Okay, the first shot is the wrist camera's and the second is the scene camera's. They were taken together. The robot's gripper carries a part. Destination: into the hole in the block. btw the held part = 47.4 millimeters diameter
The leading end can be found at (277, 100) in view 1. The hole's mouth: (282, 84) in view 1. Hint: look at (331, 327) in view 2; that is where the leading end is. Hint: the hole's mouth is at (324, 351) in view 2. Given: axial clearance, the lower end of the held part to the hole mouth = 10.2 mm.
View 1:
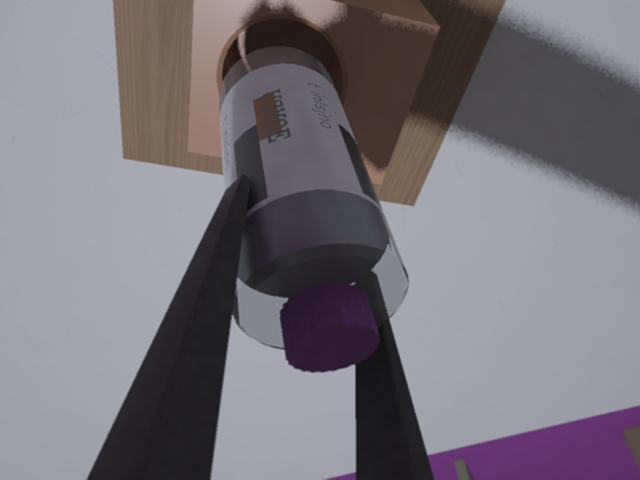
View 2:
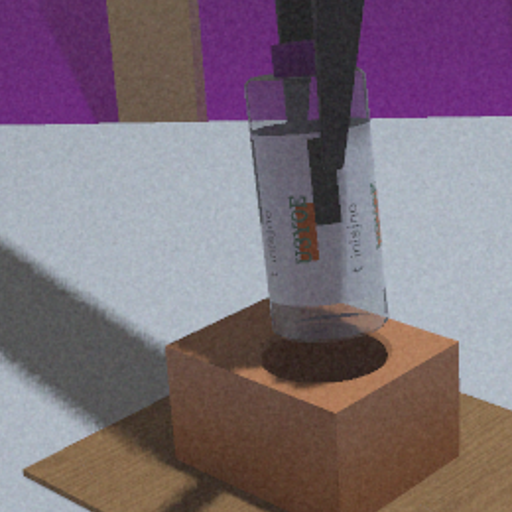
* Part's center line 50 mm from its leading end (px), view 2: (318, 206)
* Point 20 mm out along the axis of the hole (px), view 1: (281, 104)
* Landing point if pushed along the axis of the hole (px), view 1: (278, 90)
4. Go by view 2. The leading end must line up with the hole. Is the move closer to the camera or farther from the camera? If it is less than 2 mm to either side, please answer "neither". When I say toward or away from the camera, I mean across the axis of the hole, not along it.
neither
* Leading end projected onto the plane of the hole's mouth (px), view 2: (332, 350)
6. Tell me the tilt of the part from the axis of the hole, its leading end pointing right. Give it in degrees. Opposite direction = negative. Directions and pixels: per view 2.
3.4
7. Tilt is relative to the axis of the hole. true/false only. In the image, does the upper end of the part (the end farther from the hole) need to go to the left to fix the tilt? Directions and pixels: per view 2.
false
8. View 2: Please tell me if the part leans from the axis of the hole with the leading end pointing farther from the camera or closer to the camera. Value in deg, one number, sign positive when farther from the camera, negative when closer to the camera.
-10.4
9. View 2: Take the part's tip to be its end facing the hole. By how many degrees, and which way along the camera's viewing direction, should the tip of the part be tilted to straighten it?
10.4° away from the camera
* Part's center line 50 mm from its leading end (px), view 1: (295, 179)
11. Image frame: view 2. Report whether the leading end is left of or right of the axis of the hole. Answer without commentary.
Right
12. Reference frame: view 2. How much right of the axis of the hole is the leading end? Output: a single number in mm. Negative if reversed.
3.2
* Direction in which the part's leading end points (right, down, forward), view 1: [-0.18, -0.74, 0.65]
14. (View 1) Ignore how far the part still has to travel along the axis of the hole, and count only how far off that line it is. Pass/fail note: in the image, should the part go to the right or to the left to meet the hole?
To the right
